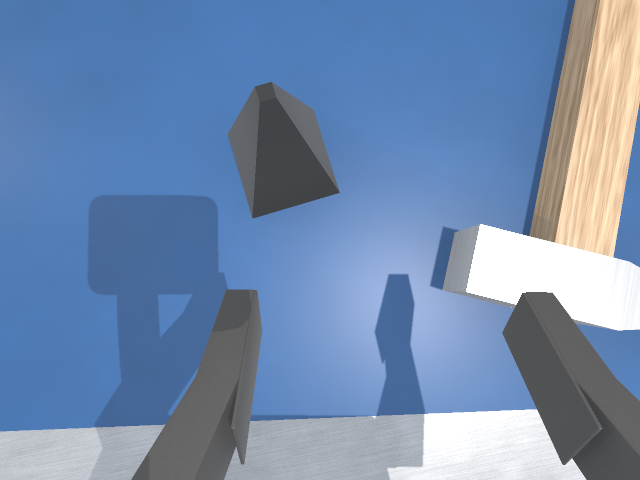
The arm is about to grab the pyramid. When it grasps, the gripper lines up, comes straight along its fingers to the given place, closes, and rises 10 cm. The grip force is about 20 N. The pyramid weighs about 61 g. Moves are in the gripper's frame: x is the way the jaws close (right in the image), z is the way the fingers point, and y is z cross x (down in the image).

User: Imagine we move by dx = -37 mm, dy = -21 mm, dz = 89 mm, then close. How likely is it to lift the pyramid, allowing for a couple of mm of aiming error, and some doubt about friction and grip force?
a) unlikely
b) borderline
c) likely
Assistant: c
